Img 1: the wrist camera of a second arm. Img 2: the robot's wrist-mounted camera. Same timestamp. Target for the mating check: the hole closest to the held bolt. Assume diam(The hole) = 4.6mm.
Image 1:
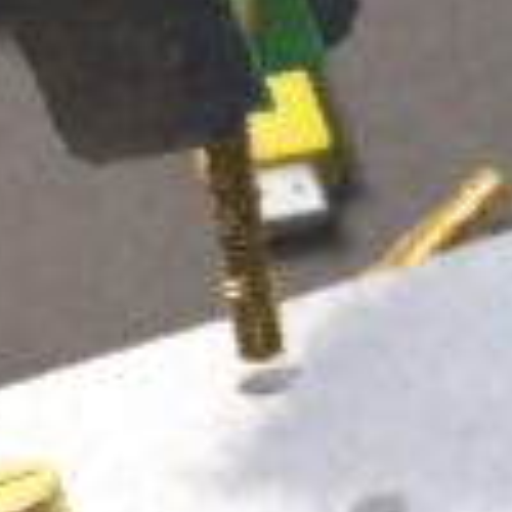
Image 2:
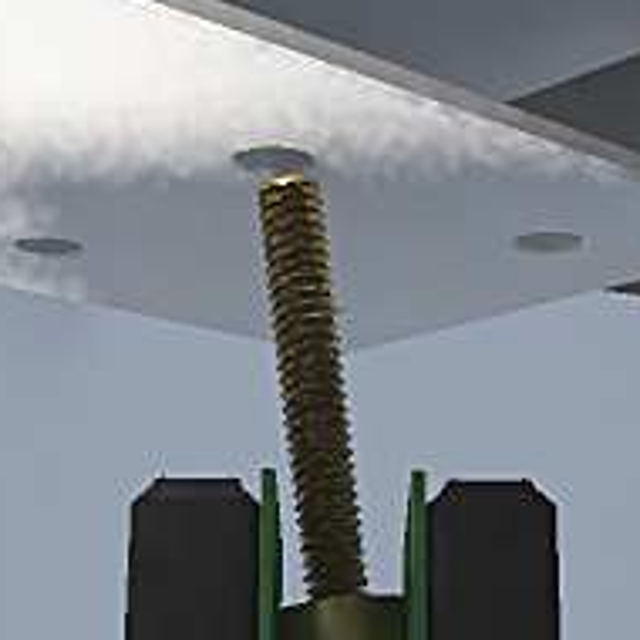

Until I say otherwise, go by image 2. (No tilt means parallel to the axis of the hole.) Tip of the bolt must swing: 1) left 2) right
2
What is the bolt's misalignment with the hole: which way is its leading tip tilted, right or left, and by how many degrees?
Left, 7.3 degrees
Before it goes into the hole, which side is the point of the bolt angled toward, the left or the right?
It's angled toward the left.
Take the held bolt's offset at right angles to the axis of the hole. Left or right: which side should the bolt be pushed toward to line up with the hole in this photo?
left
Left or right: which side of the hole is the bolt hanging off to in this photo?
right
